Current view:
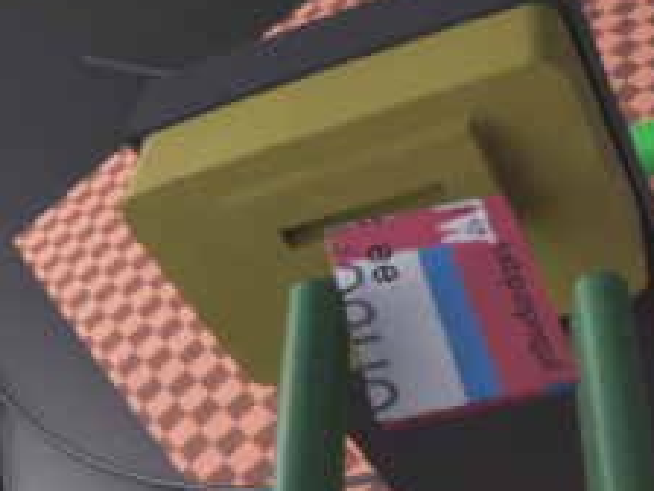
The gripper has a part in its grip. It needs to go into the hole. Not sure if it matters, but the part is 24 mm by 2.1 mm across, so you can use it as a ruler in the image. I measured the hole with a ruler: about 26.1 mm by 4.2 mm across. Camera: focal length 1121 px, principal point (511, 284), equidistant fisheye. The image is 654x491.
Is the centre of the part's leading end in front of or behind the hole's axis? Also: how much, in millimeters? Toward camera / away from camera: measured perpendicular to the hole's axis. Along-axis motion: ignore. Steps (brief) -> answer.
Leading end at (415, 215), hole at (363, 217)
Gap along the axis ≈ 9.9 mm
Pushed straight in, it lands at (419, 167)
Its miss has a component of 54.8 px toward the viewer
Scale that way ≈ 5.39 px/mm
Offset = 54.8 / 5.39 = 10.2 mm
Answer: In front, 10.2 mm
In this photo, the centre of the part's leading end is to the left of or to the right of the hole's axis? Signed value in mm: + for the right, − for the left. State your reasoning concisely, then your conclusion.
Leading end at (415, 215), hole at (363, 217)
Gap along the axis ≈ 9.9 mm
Pushed straight in, it lands at (419, 167)
Its miss has a component of 49.9 px to the right
Scale that way ≈ 7.1 px/mm
Offset = 49.9 / 7.1 = 7.0 mm
Answer: +7.0
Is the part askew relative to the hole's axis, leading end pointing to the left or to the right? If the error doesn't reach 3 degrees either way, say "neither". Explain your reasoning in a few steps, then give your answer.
Leading end at (415, 215)
30 mm back along its center line: (476, 391)
If it were straight, that would be at (401, 393)
The difference has a component of 74.8 px to the right
At about 8.82 px/mm, that's 74.8 / 8.82 = 8.5 mm
Its rear end leans asin(8.5 / 30) = 16° that way, so its leading end points to the left
Answer: Left
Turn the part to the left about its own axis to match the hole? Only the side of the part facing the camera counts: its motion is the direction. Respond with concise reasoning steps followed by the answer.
Across its leading end, its midline runs from (325, 233) to (503, 198)
Matched to the hole, that would run from (334, 255) to (497, 175)
So it's rolled about 21° to the right
Answer: Yes
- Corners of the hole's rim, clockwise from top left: (278, 231), (441, 181), (453, 202), (291, 250)
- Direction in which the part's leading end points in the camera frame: [-0.29, -0.71, 0.65]
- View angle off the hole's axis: 42 degrees
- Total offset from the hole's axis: 12.4 mm
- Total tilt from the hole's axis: 16 degrees
